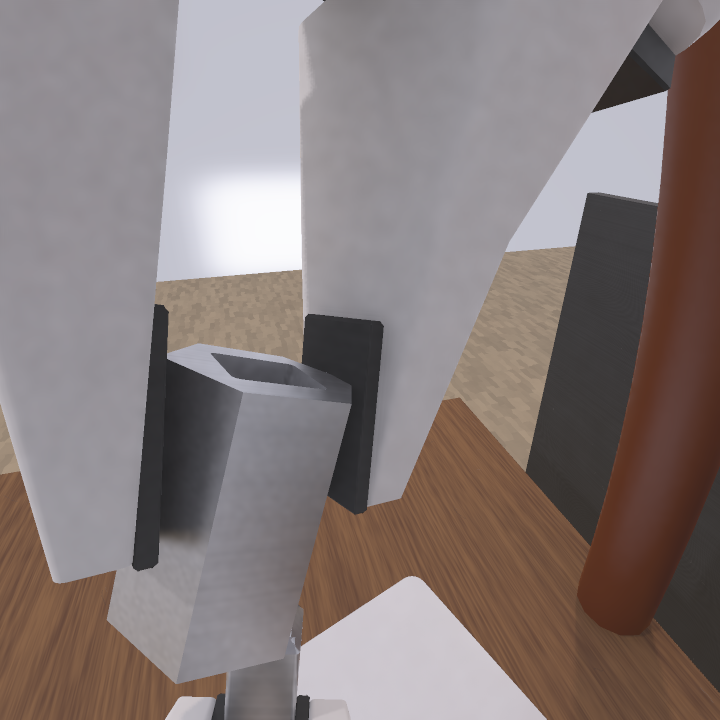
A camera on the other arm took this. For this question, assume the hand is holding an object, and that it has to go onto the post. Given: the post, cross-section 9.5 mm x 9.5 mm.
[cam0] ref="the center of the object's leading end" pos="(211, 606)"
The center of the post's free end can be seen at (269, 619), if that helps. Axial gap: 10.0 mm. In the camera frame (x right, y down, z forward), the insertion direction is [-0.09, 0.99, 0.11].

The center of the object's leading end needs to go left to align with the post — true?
no
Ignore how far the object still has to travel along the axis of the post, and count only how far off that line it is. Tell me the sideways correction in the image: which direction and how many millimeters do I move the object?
Right, 7.1 mm
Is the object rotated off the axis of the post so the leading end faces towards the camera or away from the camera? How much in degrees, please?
4 degrees away
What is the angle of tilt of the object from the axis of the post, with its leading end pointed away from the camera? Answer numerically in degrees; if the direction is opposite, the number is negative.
4
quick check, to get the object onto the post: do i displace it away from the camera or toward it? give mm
away from the camera, 10.7 mm
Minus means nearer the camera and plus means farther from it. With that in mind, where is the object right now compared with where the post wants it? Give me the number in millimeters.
-10.7 mm
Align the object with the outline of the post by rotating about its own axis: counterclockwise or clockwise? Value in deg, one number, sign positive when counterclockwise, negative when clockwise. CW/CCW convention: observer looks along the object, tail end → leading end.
-27
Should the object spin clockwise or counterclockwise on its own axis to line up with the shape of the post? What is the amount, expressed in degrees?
27 degrees clockwise
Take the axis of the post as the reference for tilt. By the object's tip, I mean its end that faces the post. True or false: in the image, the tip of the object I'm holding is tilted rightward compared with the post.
False
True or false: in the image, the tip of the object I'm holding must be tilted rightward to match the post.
True
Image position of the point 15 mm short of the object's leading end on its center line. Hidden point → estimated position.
(240, 483)
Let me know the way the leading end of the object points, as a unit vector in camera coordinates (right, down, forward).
[-0.25, 0.96, 0.14]
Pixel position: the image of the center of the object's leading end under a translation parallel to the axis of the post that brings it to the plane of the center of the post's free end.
(207, 687)
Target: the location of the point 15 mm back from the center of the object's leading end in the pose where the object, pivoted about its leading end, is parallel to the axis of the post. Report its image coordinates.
(218, 478)
